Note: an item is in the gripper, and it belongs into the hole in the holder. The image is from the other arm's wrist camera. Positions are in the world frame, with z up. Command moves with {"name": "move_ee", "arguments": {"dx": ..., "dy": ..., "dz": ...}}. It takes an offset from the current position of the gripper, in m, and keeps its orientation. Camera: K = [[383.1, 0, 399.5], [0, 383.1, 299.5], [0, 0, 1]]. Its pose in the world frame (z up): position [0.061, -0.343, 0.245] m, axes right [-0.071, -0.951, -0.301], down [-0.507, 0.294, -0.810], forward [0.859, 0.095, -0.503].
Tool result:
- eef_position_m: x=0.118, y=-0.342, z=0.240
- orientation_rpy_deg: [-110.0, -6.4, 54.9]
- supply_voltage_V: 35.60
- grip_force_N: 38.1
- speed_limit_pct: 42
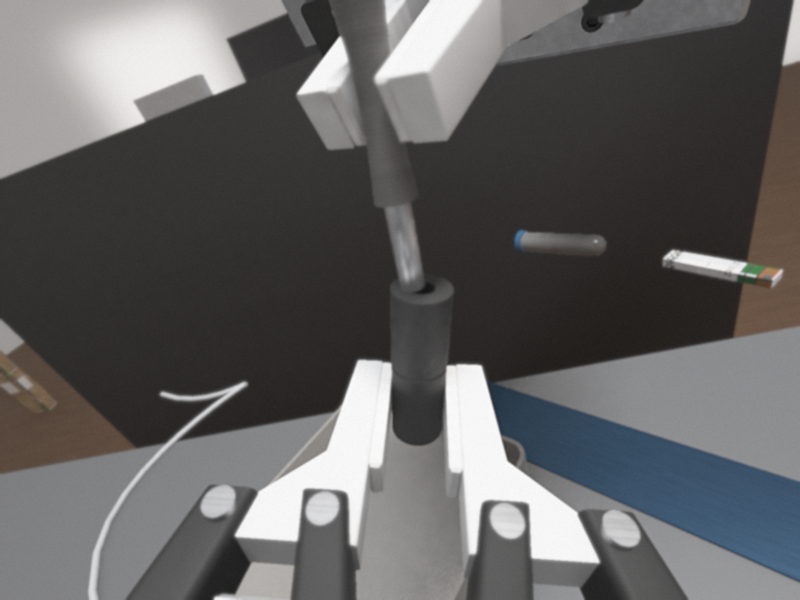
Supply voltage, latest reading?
35.60 V
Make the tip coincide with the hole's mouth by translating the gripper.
{"name": "move_ee", "arguments": {"dx": 0.000, "dy": -0.001, "dz": -0.001}}
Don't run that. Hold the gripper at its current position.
{"name": "move_ee", "arguments": {"dx": 0.000, "dy": 0.000, "dz": 0.000}}
